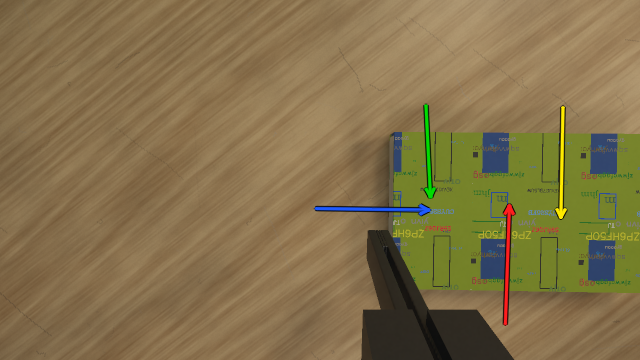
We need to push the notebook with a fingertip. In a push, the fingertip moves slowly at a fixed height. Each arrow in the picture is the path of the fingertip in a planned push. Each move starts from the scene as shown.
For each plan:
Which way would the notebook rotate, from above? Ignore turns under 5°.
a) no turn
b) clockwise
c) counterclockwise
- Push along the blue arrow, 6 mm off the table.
a
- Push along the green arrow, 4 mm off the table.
c
